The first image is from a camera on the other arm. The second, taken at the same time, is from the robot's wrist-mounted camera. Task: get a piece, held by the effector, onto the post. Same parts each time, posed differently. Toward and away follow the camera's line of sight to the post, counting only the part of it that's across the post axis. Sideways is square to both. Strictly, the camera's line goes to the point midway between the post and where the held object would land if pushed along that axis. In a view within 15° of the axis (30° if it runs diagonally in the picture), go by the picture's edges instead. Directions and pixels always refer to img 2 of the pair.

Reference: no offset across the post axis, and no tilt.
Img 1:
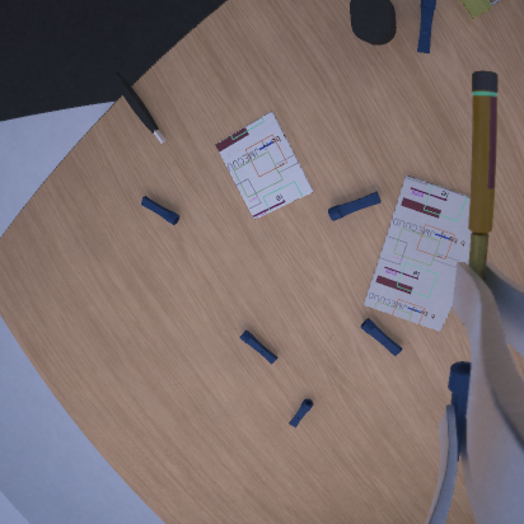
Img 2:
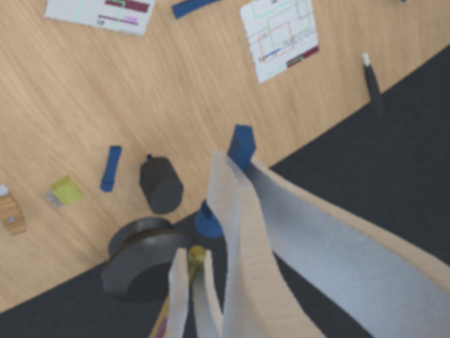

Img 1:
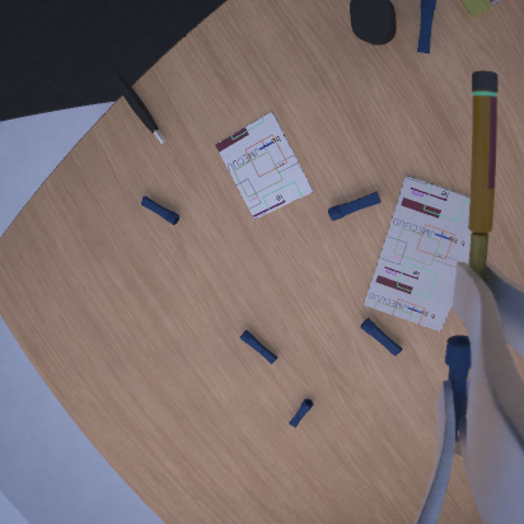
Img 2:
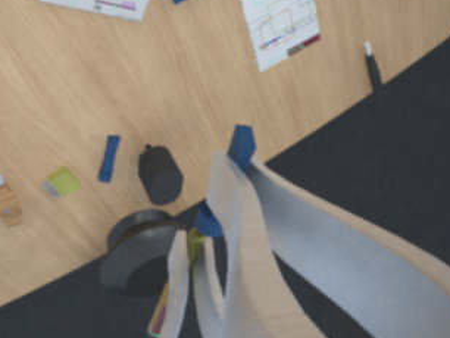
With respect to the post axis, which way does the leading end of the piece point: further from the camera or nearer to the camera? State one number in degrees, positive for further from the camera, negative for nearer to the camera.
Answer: 0

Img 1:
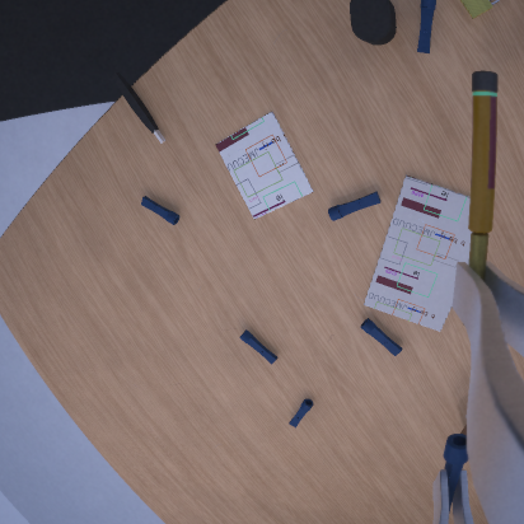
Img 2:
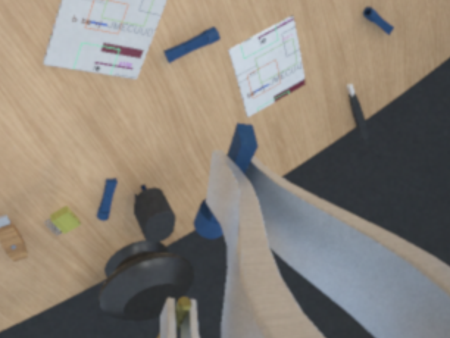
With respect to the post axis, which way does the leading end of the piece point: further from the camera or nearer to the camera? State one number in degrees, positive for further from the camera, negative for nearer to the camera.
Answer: -2

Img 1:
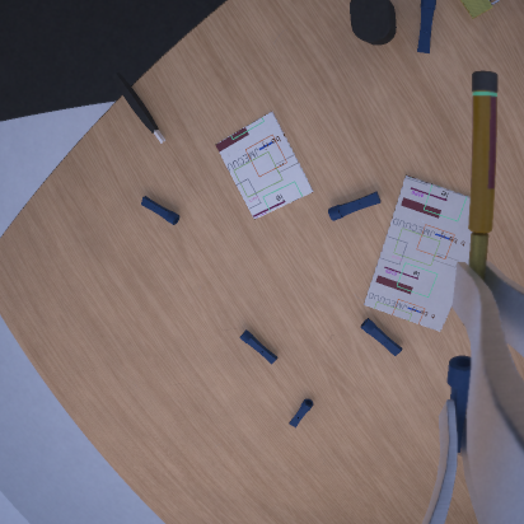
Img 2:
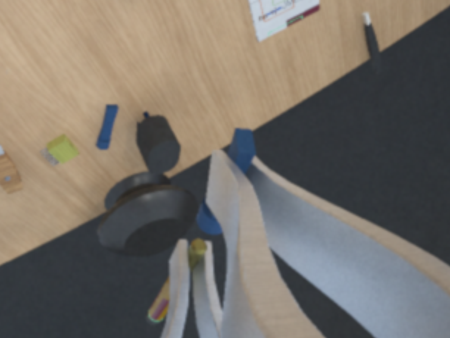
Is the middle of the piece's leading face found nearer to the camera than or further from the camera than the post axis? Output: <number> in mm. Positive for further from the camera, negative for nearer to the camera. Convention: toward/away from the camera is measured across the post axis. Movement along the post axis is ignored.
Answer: 2
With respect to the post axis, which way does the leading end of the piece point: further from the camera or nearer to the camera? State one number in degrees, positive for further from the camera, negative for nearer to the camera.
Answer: -2

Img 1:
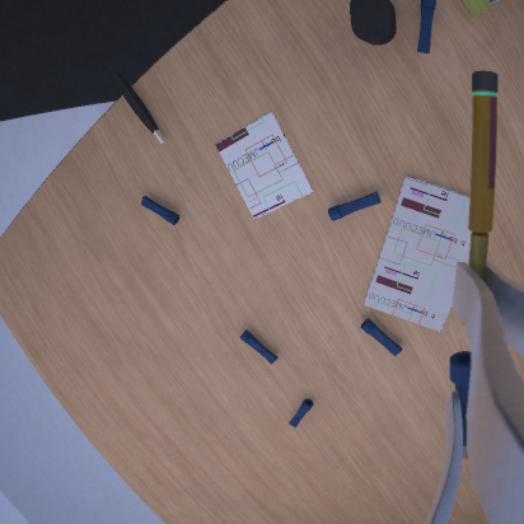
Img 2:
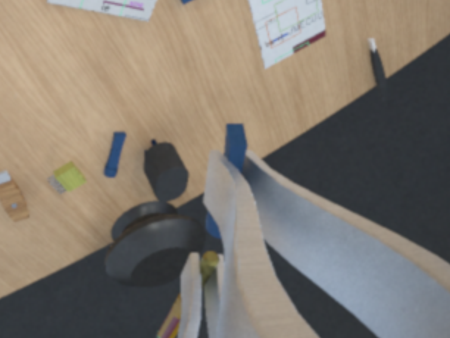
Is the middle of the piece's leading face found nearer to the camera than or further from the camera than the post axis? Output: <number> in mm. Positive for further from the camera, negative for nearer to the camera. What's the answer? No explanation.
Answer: 3
